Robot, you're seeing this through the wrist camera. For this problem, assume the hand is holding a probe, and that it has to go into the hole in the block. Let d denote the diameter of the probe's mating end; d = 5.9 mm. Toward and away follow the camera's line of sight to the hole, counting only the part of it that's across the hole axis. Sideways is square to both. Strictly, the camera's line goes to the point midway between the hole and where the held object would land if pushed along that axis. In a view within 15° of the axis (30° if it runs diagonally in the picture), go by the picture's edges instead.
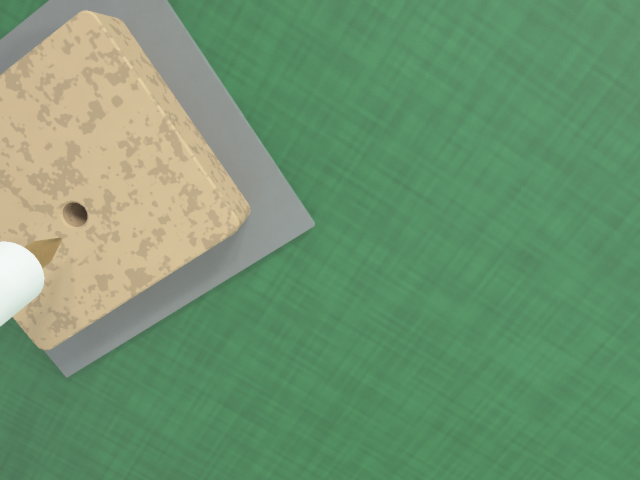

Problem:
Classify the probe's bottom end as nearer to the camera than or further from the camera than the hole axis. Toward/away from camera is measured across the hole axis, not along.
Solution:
further
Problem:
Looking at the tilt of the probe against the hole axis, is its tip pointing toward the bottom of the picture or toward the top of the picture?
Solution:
up
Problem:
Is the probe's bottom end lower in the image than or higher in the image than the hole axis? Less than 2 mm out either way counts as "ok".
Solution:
lower
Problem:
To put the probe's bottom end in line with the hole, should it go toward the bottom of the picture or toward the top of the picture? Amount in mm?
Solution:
up, 3.5 mm
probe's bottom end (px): [60, 239]
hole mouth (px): [73, 215]
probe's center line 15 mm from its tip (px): [23, 264]
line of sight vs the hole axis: 31°
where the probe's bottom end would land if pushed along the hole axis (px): [76, 230]
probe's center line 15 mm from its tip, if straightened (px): [22, 259]
